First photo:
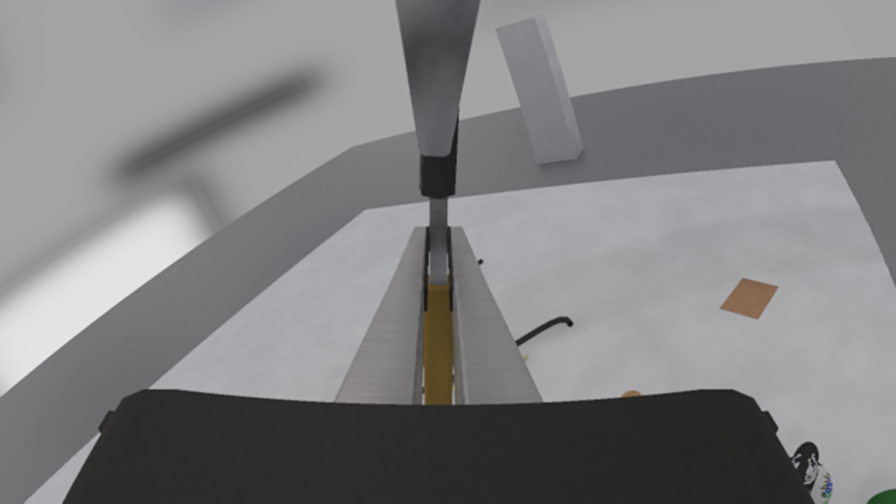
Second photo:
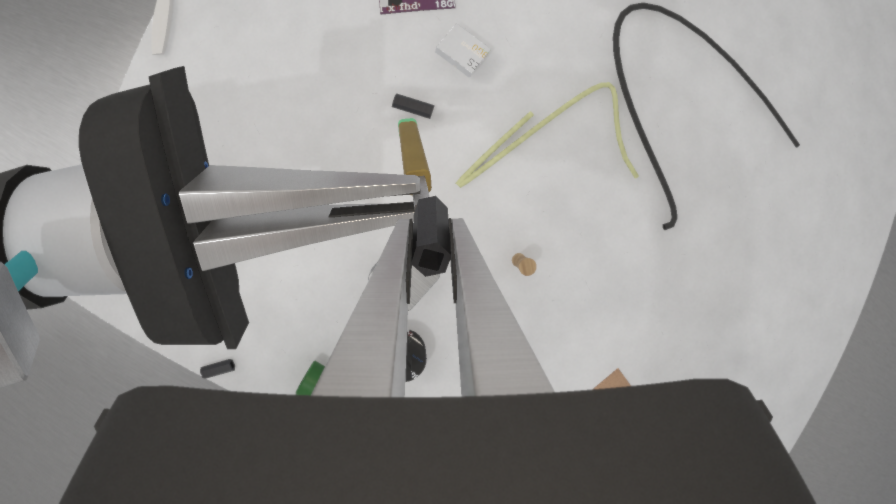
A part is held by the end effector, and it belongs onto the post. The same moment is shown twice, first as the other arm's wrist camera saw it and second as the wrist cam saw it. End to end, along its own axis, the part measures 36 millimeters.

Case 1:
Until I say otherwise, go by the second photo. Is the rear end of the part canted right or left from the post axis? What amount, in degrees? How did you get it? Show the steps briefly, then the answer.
Leading end at (430, 210)
30 mm back along its center line: (431, 250)
If it were straight, that would be at (438, 247)
The difference has a component of 8.4 px left
At about 3.11 px/mm, that's 8.4 / 3.11 = 2.7 mm
Its rear end leans asin(2.7 / 30) = 5° that way, so its leading end points right
Answer: 5° left
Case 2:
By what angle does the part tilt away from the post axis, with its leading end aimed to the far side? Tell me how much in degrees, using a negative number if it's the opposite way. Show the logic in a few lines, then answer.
Leading end at (430, 210)
30 mm back along its center line: (431, 250)
If it were straight, that would be at (438, 247)
The difference has a component of 1.9 px to the far side
At about 2.74 px/mm, that's 1.9 / 2.74 = 0.7 mm
Its rear end leans asin(0.7 / 30) = 1° that way, so its leading end points to the near side
Answer: -1
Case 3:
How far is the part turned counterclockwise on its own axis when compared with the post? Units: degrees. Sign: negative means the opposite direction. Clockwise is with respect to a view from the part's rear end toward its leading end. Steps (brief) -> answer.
Across its leading end, its midline runs from (416, 206) to (445, 214)
Matched to the post, that would run from (415, 211) to (445, 209)
So it's rolled about 21° clockwise
Answer: -21
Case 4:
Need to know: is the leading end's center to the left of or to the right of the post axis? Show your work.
Leading end at (430, 210), post at (423, 211)
Gap along the axis ≈ 1.0 mm
Pushed straight on, it lands at (430, 209)
Its miss has a component of 7.0 px right
Scale that way ≈ 2.64 px/mm
Offset = 7.0 / 2.64 = 2.7 mm
Answer: Right
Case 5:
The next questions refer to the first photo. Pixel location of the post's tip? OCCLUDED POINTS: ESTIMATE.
(438, 197)
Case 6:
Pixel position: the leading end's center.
(436, 192)
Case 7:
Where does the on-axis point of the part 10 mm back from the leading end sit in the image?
(437, 164)
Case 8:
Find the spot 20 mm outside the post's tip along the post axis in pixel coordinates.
(438, 138)
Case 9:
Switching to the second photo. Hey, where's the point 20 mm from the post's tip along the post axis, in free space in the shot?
(428, 234)
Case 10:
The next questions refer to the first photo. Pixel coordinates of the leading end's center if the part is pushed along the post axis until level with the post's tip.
(436, 194)
